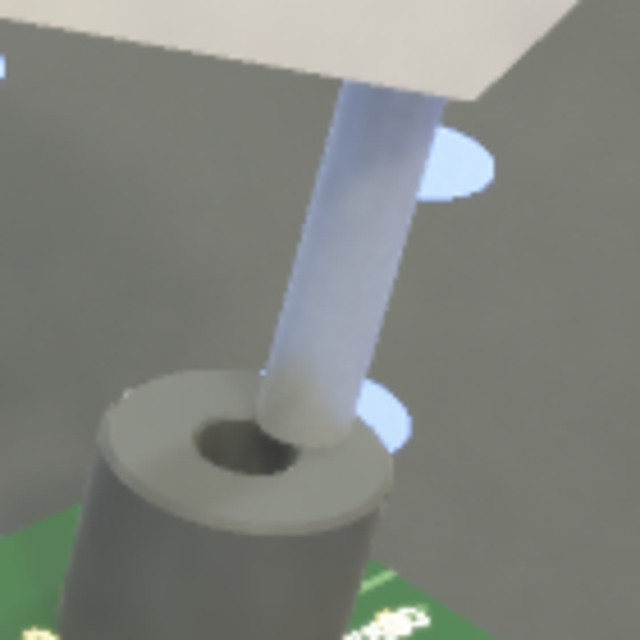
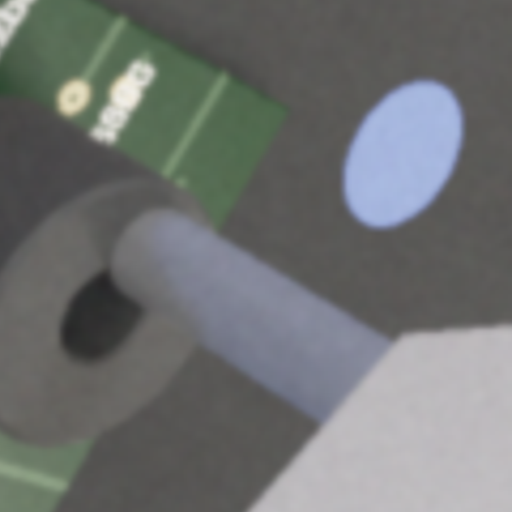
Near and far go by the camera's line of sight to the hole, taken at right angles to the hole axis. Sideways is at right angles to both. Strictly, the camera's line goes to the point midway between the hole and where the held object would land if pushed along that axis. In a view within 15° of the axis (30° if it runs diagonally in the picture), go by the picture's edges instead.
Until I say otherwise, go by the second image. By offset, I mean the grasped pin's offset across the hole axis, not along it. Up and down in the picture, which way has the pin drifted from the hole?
Up
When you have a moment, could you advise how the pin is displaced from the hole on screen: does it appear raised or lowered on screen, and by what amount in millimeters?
Raised, 3.6 mm
